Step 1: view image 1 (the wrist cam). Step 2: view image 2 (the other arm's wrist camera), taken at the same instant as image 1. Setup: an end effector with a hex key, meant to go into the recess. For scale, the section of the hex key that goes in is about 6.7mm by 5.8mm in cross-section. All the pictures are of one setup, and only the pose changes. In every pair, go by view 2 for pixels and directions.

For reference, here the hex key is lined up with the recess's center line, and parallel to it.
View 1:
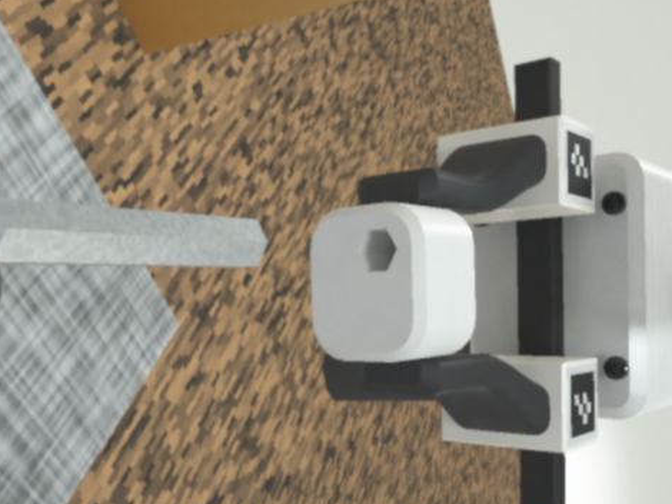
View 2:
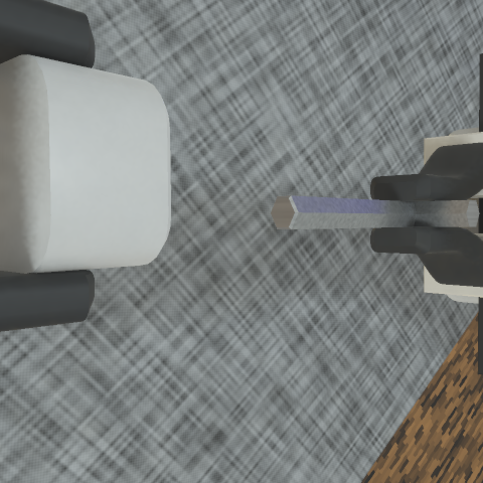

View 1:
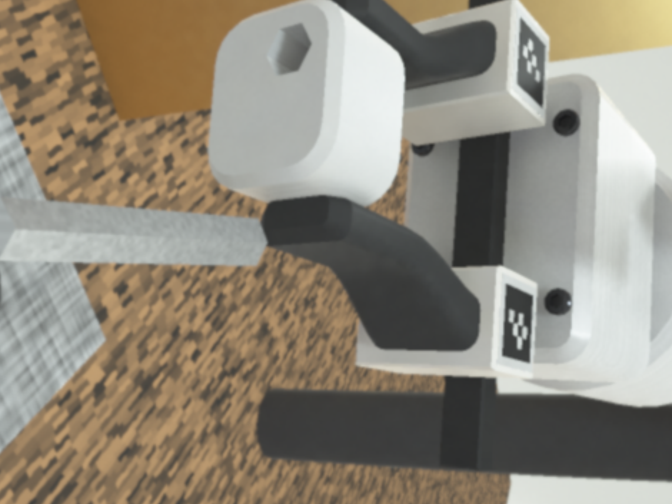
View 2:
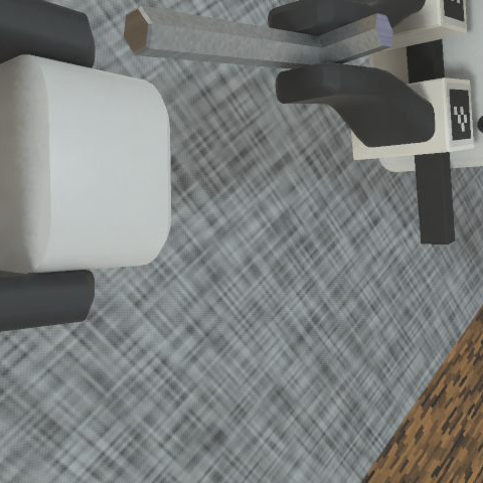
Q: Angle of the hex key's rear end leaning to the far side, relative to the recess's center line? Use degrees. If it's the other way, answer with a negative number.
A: +5

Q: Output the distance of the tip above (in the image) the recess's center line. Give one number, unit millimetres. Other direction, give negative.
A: +23.9
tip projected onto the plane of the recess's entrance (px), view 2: [128, 28]

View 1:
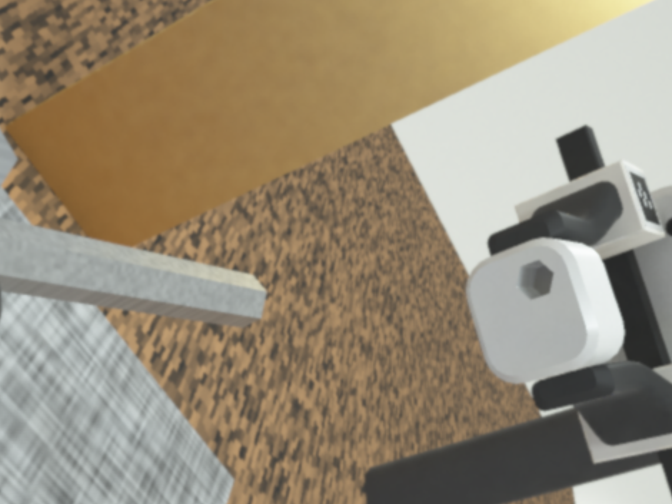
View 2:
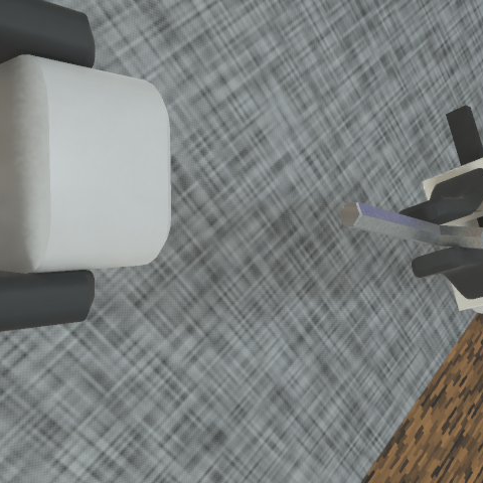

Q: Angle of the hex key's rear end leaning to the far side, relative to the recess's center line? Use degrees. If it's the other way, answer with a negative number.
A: 0
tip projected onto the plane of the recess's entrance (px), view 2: [97, 210]

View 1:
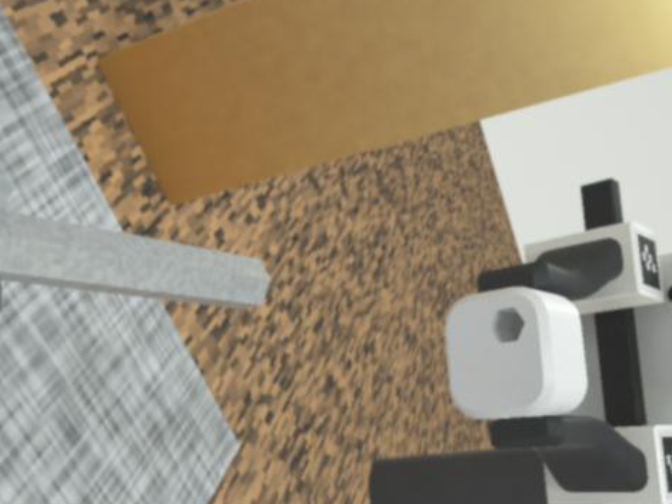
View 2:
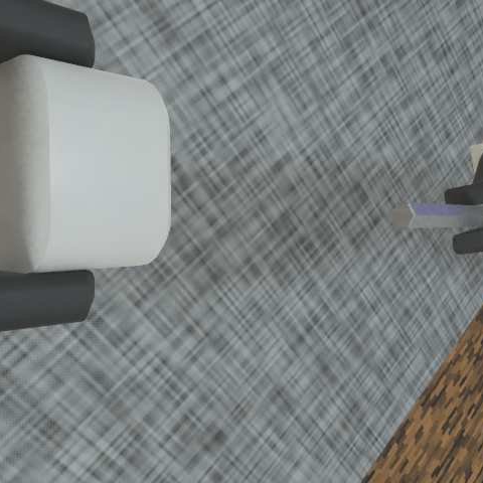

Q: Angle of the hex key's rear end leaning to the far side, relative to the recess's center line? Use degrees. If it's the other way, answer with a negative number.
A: 0

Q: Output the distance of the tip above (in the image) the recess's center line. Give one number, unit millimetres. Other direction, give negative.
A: -0.3
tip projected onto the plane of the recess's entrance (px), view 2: [143, 212]
